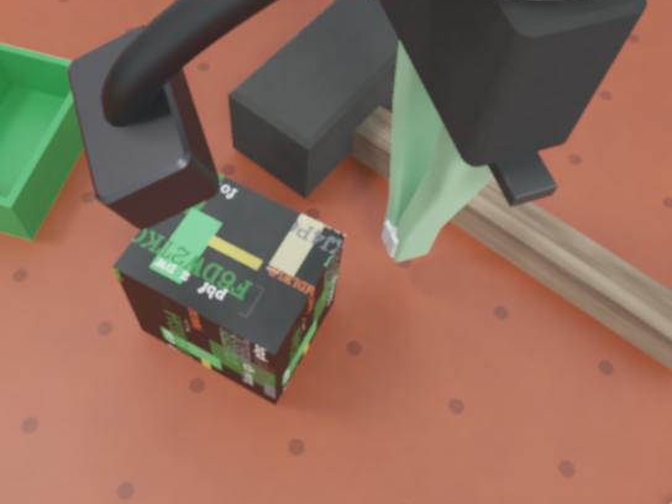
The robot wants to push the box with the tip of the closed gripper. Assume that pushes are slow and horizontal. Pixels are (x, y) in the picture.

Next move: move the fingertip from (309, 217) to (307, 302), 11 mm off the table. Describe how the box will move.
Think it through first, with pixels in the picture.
In the picture, it goes mostly down.
The center of mass is at (235, 286). Projected to the push's height, it's at (237, 307).
The push's line passes right of the center of mass.
Pushing down, right of the center of mass, turns it clockwise.
Answer: It slides, and turns clockwise by about 30° (seen from above).
